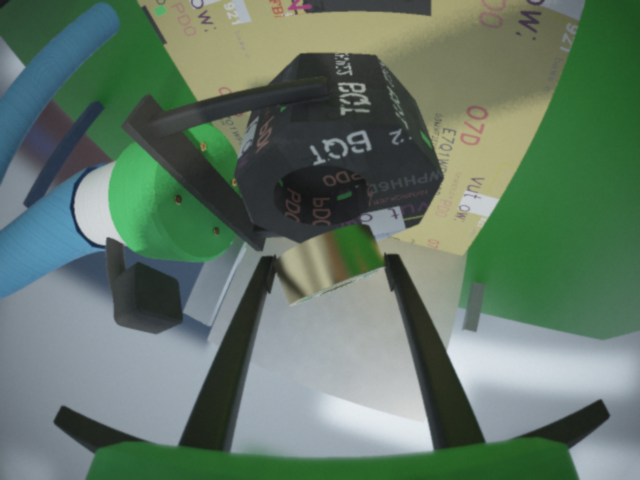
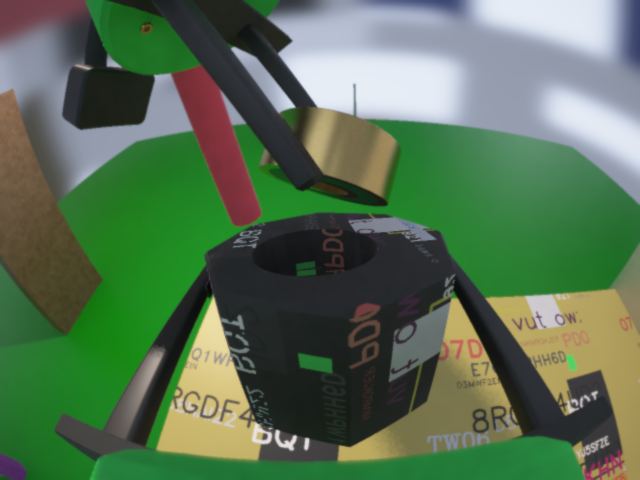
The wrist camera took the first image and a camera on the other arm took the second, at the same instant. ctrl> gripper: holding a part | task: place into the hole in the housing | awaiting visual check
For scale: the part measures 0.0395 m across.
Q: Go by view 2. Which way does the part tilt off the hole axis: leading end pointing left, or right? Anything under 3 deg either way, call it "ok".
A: left
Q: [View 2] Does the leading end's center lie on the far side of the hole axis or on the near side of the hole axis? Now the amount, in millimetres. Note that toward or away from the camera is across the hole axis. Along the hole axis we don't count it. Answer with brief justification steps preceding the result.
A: View 2: leading end at (323, 187), hole at (314, 247)
View 1: leading end at (322, 247), hole at (322, 199)
Let g be the gap along the axis, d the offset away from view 2's camera, and s the offset to the right in view 2
s ≈ 3.9 mm
In view 2 it looks 17.7 mm out along the axis: 0.94 g + 0.35 d - 0.01 s = 17.7
In view 1 it looks -0.1 mm across the axis (right is positive): 0.95 d + 0.32 s = -0.1
Solving: g = 19.4 mm, d = -1.4 mm
Answer: 1.4 mm to the near side
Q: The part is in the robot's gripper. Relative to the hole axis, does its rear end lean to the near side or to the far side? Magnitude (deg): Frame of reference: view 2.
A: 17 deg to the far side
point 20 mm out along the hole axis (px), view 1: (322, 243)
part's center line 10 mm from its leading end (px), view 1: (332, 271)
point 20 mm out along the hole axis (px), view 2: (310, 185)
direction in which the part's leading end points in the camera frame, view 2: [-0.28, 0.96, 0.04]
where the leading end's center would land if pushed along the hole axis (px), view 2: (326, 248)
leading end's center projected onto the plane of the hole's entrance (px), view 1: (322, 205)
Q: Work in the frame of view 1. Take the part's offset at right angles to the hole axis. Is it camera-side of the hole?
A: No.
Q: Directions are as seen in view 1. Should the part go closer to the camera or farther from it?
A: Closer
